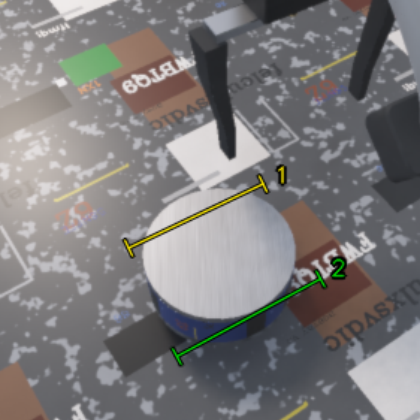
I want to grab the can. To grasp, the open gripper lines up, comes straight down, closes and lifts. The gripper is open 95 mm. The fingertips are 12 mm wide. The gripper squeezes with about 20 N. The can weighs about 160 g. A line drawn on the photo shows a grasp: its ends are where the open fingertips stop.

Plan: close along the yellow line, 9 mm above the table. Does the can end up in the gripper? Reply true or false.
false
